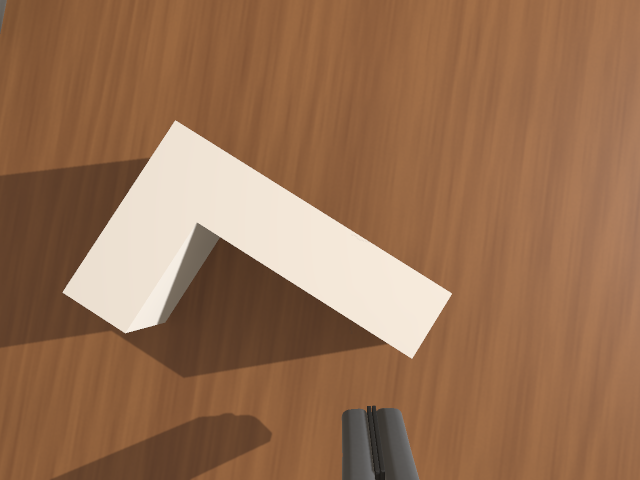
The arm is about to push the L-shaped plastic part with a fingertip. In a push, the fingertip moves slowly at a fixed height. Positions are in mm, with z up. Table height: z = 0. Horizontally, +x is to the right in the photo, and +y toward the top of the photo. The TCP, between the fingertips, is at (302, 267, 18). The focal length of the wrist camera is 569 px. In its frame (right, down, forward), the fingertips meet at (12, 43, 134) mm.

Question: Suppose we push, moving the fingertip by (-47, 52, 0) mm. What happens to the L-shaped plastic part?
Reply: It slides, and turns clockwise by about 15° (seen from above).

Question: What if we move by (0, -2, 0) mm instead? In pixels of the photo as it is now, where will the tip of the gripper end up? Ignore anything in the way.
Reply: (371, 429)

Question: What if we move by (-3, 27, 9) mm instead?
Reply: (358, 305)

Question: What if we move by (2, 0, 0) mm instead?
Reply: (380, 420)
